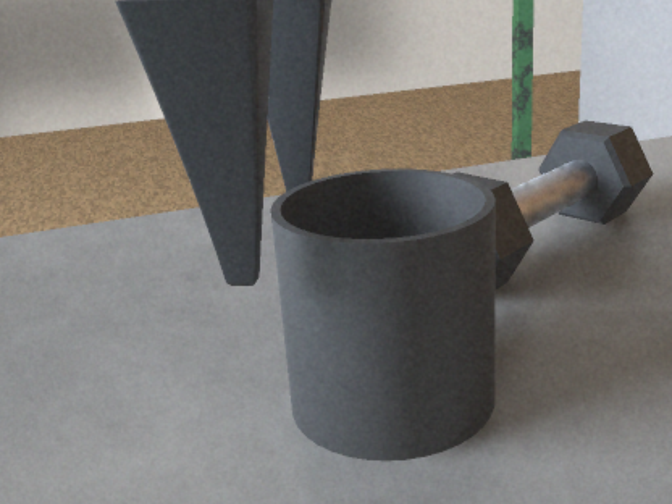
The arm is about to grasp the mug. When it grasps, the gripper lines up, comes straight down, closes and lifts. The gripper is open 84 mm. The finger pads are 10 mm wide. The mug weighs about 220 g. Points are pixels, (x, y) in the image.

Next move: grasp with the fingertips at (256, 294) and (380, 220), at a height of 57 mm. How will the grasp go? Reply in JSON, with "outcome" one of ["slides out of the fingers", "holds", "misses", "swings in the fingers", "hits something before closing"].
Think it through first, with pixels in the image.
Way in: clear.
The fingers overlap it by 28 mm from their tips.
They meet a corner or a slope.
That's too steep for friction to hold.
Answer: {"outcome": "slides out of the fingers"}
